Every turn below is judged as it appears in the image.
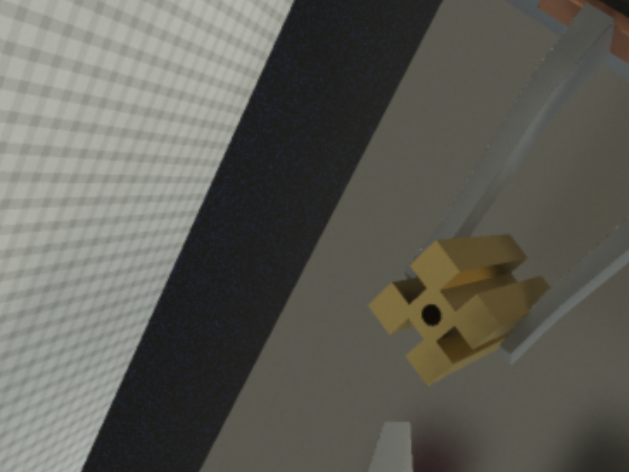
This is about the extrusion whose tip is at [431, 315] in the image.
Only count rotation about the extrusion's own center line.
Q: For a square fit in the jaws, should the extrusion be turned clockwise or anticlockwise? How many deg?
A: 17 deg anticlockwise
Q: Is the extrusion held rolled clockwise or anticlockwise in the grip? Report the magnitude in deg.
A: 17 deg clockwise
